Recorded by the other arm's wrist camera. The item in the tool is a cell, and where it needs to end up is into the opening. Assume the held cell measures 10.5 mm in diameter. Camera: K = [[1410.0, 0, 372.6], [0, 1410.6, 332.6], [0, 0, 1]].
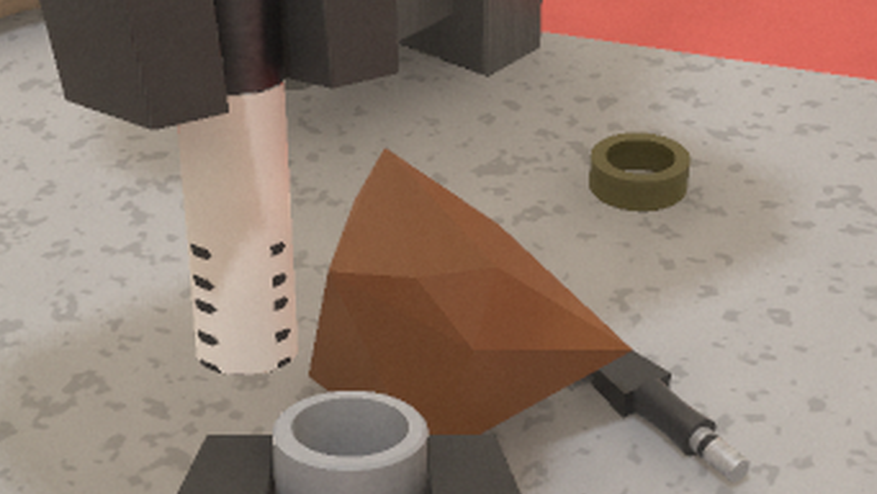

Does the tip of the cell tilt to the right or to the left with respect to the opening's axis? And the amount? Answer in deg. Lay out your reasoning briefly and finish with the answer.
Tip at (247, 355)
30 mm back along its center line: (228, 72)
If it were straight, that would be at (235, 73)
The difference has a component of 6.9 px to the left
At about 10.56 px/mm, that's 6.9 / 10.56 = 0.7 mm
Its rear end leans asin(0.7 / 30) = 1° that way, so its tip points to the right
Answer: Right, 1°

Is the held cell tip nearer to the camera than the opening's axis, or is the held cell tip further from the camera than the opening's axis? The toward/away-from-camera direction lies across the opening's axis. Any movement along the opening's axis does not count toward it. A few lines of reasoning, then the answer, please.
Tip at (247, 355), opening at (350, 426)
Gap along the axis ≈ 3.7 mm
Pushed straight in, it lands at (249, 386)
Its miss has a component of 42.6 px further from the camera
Scale that way ≈ 4.75 px/mm
Offset = 42.6 / 4.75 = 9.0 mm
Answer: Further

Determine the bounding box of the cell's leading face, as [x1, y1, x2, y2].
[199, 334, 295, 377]

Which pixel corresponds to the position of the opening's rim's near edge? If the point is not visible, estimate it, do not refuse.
(352, 456)

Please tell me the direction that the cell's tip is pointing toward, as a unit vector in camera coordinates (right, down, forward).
[0.02, 0.90, 0.43]

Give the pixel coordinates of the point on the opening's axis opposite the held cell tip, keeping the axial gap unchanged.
(349, 393)
